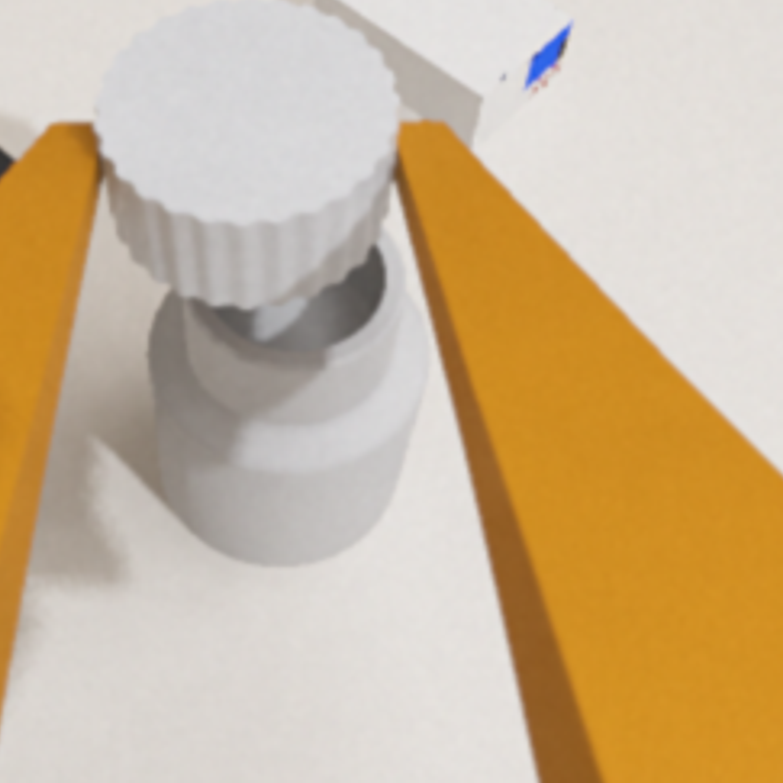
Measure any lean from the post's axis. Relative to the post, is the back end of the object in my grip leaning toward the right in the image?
No

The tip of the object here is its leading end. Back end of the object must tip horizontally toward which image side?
Right

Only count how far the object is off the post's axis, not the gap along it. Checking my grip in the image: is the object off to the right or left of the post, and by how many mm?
Left, 7 mm
